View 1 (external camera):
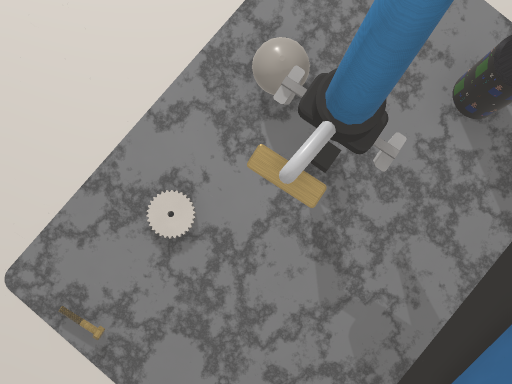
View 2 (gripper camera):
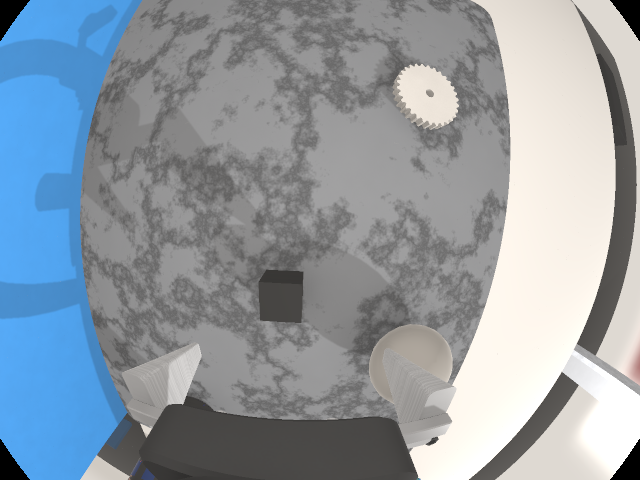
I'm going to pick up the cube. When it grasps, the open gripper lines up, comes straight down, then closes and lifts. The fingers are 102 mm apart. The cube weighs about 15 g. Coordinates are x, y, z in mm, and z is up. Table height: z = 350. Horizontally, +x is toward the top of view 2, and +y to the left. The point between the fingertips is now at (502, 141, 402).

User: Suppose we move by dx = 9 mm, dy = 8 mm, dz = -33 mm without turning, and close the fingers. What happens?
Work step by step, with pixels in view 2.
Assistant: Open fingertips: (206, 310) and (358, 315)
Their height above the table: 19 mm
Way in: clear.
The fingers overlap it by 7 mm from their tips.
Width at the pads: 25 mm
Once gripped, the pads press on it head-on.
Weight: about 15 g
Center of mass: (282, 295), 11 mm horizontally from the middle of where it's gripped
The pads can hold that.
Answer: It's held firmly, and lifts cleanly.
